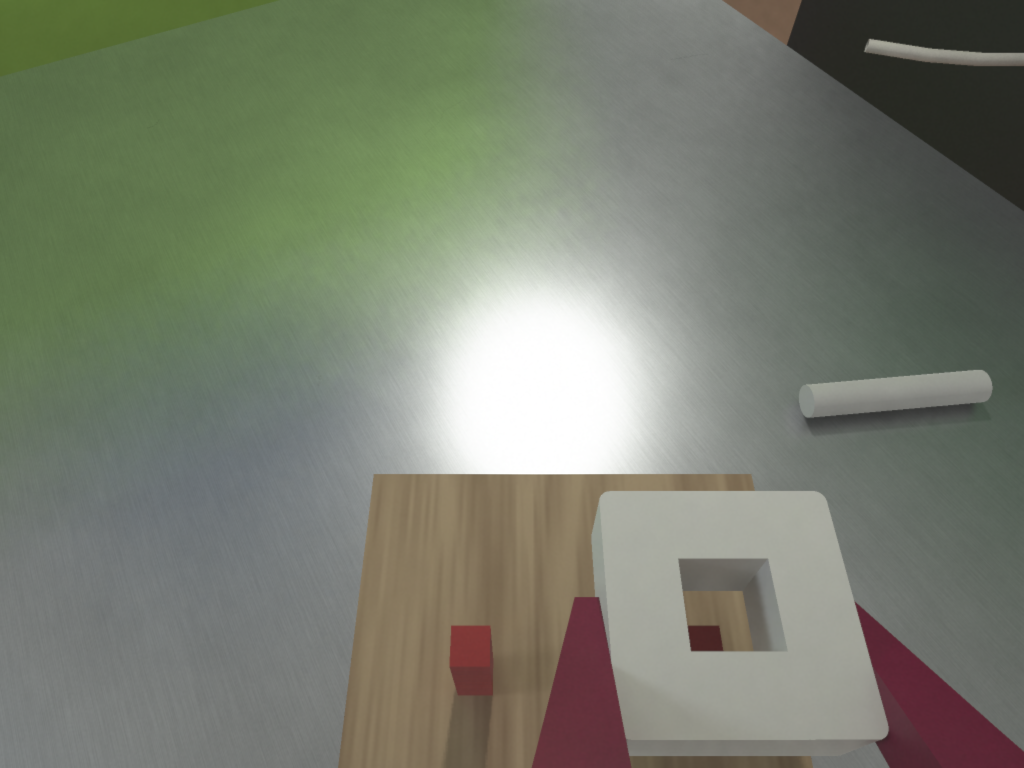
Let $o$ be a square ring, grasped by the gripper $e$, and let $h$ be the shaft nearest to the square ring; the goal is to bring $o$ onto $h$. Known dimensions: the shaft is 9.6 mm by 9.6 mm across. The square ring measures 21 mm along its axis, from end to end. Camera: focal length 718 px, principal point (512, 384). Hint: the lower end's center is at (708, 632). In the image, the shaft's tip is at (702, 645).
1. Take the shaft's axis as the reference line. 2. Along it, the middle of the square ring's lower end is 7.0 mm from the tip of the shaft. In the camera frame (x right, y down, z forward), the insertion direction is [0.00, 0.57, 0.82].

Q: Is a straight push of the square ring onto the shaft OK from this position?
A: Yes. It's lined up and straight, so push it straight on.
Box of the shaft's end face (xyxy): [680, 625, 725, 666]
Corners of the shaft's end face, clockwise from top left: (680, 625), (719, 625), (725, 666), (685, 666)
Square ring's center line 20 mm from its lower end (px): (729, 605)
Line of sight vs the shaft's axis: 20°
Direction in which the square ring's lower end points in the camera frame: [0.00, 0.57, 0.82]
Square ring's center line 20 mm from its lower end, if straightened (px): (729, 605)
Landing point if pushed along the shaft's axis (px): (701, 640)
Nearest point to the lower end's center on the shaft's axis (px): (709, 637)
